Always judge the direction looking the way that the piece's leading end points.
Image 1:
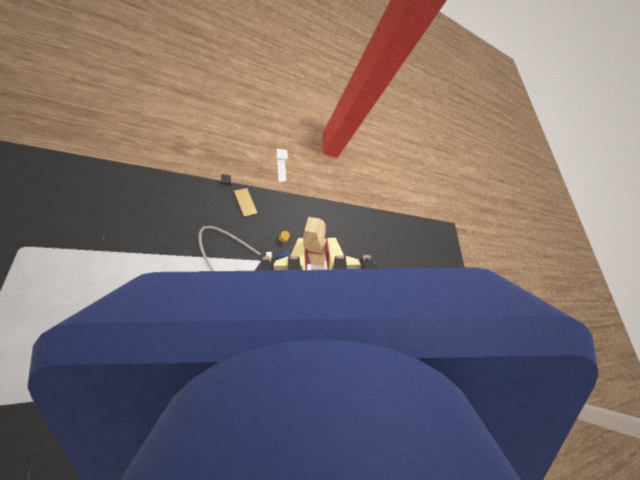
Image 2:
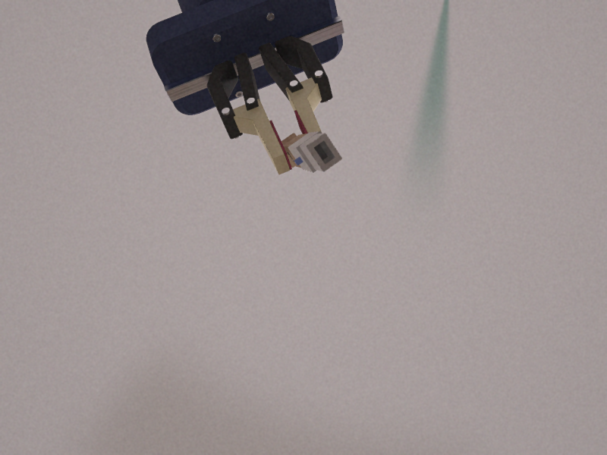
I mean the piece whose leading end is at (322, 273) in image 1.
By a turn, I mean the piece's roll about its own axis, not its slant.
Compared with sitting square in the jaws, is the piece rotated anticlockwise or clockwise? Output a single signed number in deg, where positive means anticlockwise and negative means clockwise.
-13
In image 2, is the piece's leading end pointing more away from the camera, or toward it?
toward
